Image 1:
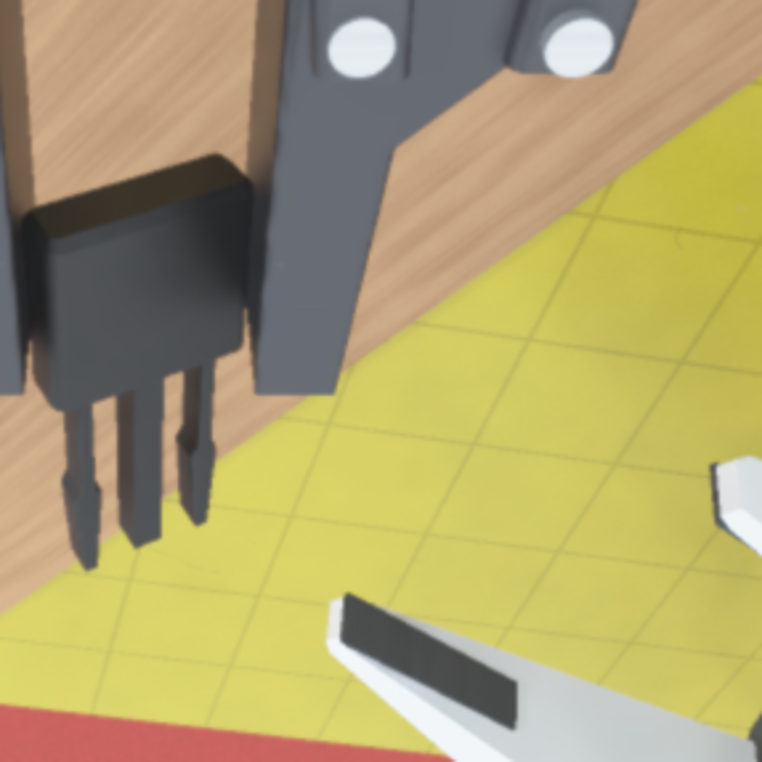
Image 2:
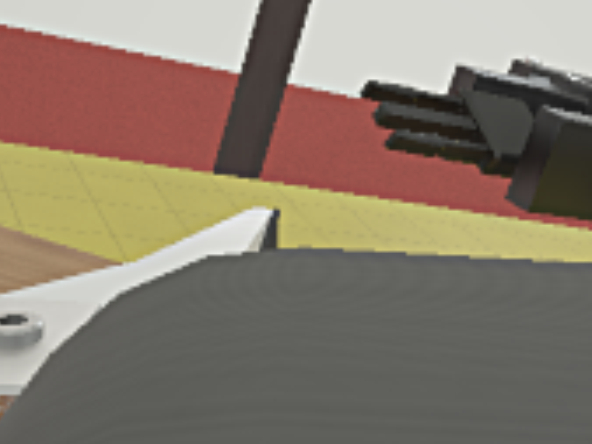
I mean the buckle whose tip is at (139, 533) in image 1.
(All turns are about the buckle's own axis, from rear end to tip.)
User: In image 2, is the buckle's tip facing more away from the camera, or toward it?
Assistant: toward
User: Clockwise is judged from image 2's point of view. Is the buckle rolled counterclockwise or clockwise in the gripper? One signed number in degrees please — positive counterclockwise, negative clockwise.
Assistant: -27
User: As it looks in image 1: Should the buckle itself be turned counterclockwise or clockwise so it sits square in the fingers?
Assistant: clockwise
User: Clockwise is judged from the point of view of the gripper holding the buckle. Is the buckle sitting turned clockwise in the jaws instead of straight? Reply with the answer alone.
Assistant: no
